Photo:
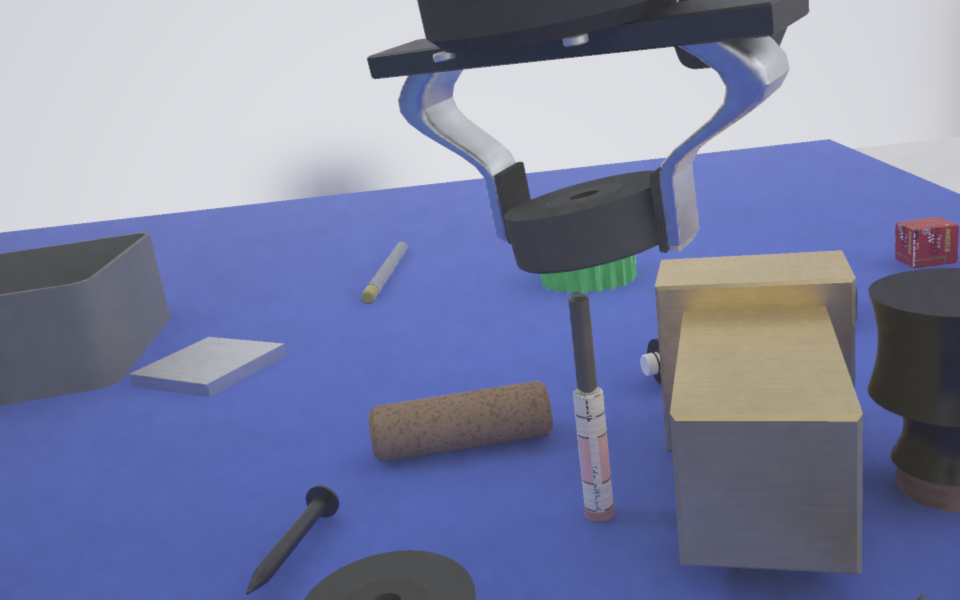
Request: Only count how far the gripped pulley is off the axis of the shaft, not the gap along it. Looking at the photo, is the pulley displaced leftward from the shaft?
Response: No
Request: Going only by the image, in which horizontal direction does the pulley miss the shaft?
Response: Rightward
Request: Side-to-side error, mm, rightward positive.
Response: 5.9 mm
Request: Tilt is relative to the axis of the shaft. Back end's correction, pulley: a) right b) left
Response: a
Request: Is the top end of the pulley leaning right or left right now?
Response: Left
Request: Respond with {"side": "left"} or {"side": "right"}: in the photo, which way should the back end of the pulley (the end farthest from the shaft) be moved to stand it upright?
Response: {"side": "right"}
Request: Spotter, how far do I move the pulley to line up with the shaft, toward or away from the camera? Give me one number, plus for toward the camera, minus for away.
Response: -4.0 mm
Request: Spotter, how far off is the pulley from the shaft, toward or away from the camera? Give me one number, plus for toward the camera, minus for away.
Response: +4.0 mm
